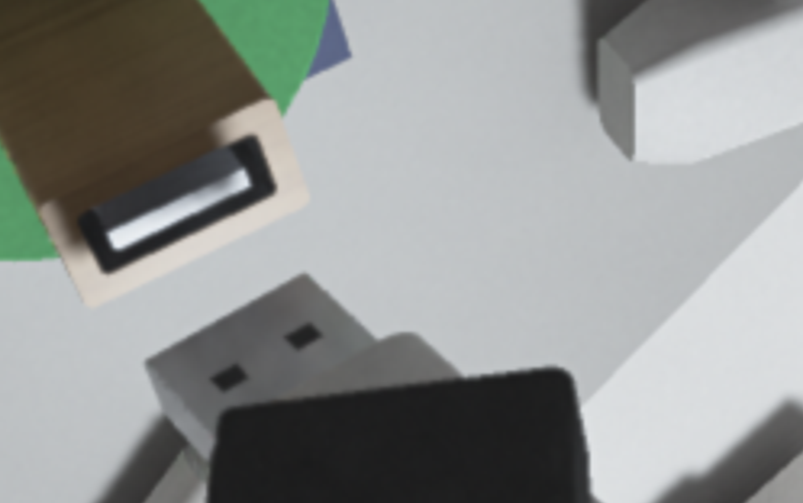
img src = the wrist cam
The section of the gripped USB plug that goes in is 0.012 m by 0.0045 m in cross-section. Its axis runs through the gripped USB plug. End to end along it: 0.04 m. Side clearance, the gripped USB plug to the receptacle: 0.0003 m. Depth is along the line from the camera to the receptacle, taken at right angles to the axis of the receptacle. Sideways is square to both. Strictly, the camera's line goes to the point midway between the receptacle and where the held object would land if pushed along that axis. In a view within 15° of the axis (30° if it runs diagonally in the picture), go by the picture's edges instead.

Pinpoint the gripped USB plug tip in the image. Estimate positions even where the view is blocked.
(233,340)

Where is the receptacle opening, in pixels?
(179,204)

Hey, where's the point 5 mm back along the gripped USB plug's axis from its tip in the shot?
(270,378)

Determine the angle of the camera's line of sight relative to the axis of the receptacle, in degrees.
36°

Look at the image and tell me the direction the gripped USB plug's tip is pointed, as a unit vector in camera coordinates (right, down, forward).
[-0.54, -0.54, 0.65]

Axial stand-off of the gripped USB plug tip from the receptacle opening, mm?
7.3 mm

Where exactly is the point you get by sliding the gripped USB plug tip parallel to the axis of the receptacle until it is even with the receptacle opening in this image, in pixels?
(196,278)

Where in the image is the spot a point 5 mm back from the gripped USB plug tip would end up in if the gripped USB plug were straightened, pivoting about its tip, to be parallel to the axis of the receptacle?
(260,384)

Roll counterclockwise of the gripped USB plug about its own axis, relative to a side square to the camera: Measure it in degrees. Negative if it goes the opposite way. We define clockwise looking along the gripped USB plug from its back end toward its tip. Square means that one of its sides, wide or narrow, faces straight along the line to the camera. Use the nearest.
-19

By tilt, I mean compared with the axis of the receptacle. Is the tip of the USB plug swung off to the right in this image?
No.

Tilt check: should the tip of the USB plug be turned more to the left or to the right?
right

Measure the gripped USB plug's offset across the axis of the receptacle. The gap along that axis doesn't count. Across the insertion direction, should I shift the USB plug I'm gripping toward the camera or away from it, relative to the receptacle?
I should shift it toward the camera.
